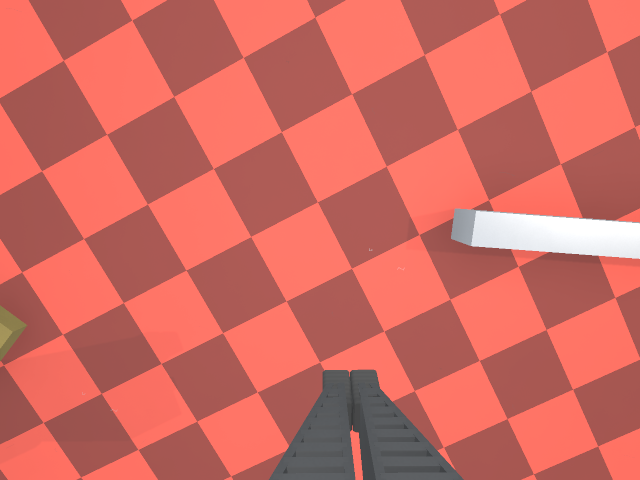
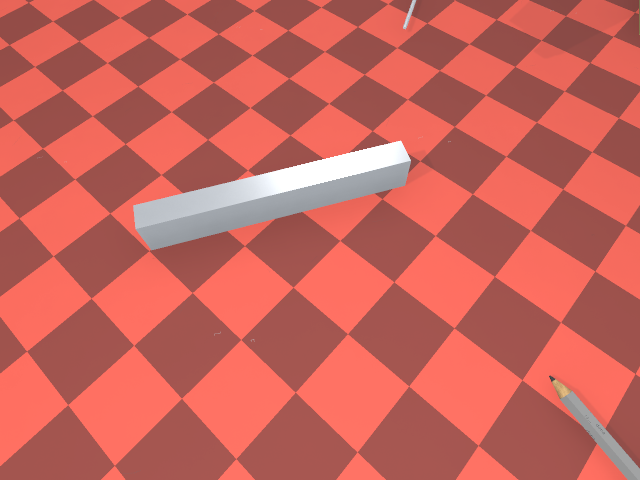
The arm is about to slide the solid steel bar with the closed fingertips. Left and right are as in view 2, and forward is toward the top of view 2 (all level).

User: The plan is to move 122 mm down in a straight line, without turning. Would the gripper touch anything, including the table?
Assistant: Yes.
